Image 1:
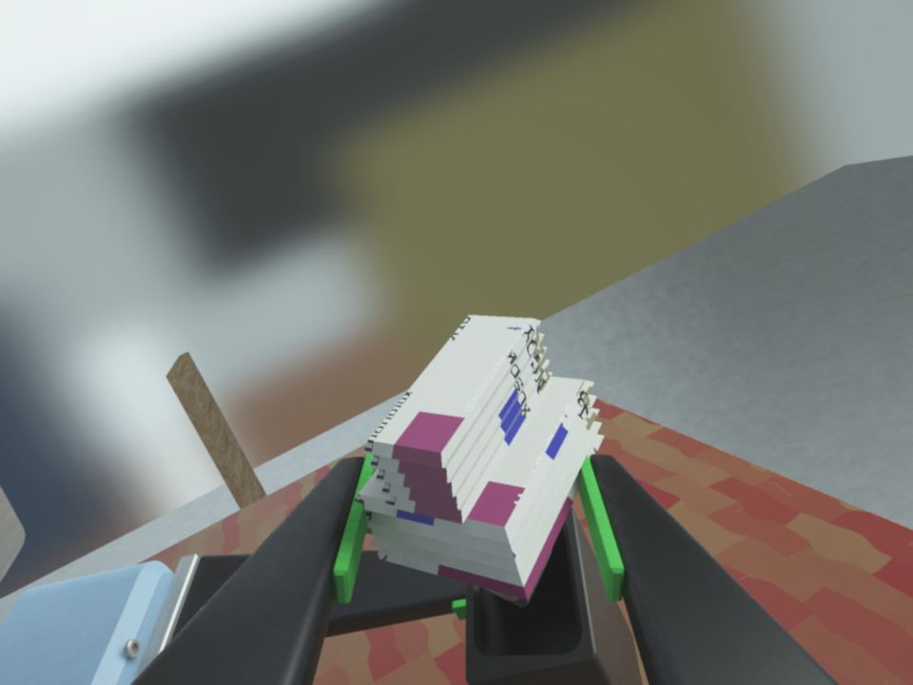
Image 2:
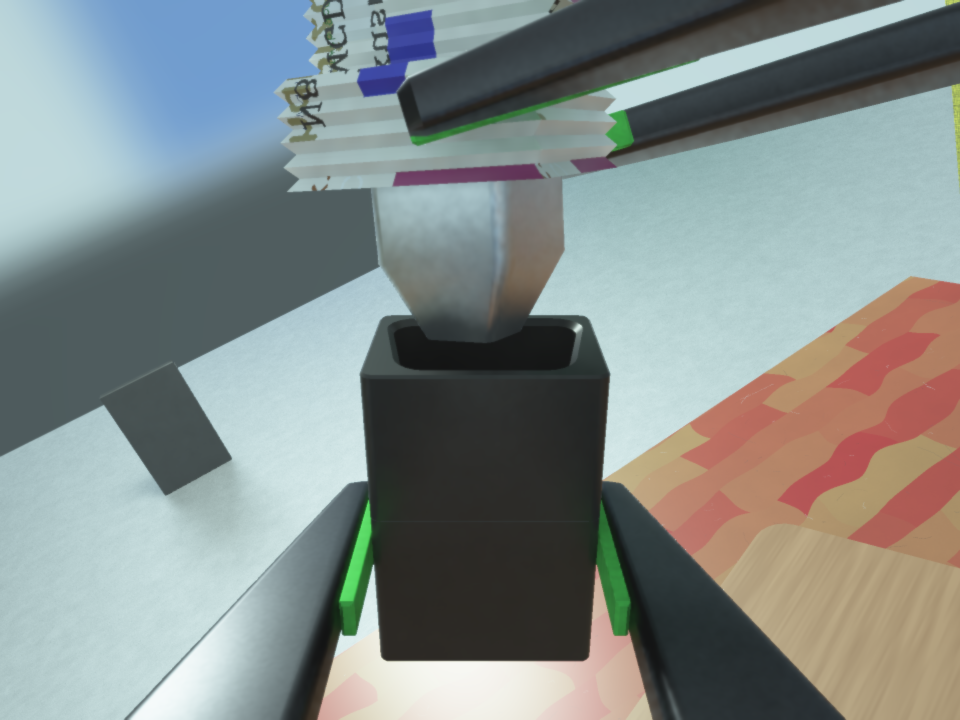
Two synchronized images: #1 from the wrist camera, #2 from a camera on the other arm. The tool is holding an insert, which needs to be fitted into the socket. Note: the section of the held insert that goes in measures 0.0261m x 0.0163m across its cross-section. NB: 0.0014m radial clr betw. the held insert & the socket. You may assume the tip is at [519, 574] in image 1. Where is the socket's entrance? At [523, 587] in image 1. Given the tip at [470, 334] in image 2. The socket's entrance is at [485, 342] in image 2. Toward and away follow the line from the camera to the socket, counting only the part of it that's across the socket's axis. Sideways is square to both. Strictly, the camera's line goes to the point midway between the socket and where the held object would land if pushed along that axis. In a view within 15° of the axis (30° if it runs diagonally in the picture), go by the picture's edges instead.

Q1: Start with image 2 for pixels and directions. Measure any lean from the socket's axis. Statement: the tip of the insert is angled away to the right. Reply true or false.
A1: true
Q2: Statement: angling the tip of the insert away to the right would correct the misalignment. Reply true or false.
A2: false
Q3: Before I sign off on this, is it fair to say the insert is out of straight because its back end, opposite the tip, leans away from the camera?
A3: Yes
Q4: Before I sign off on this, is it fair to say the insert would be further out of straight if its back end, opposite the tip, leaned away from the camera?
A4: Yes
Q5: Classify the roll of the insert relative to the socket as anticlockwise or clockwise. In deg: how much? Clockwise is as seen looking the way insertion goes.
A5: clockwise, 26 degrees
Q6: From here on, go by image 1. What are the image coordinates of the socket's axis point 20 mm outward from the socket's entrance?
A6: [486, 526]
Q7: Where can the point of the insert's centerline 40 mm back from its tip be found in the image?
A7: [471, 420]
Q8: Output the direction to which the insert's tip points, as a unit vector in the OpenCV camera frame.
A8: [0.25, 0.82, 0.52]
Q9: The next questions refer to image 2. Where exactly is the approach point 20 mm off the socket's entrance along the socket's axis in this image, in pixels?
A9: [485, 209]
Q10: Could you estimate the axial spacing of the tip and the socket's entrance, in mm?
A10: 1.3 mm
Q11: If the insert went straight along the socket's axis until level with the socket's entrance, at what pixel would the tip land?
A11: [470, 342]
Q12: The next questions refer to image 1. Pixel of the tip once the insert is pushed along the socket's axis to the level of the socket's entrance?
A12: [521, 578]
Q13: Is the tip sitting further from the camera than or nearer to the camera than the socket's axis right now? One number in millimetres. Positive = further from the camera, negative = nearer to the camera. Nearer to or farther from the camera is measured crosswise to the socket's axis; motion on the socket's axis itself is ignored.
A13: 2.1
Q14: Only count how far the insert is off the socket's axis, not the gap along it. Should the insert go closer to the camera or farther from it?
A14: Closer
